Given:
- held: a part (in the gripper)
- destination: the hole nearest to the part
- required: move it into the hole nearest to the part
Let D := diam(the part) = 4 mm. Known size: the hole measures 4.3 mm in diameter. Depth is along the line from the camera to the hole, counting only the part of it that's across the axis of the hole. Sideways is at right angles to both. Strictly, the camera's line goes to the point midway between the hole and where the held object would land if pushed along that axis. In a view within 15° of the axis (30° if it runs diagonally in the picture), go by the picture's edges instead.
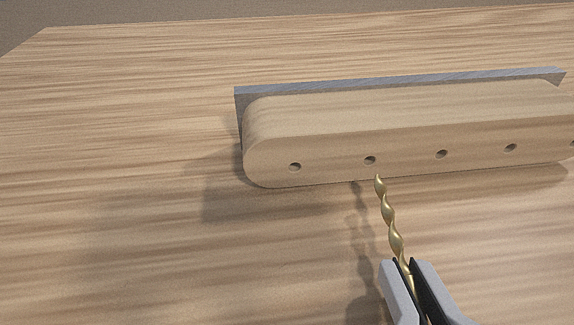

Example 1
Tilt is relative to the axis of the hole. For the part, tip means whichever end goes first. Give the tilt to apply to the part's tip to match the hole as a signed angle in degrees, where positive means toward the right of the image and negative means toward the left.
-8°
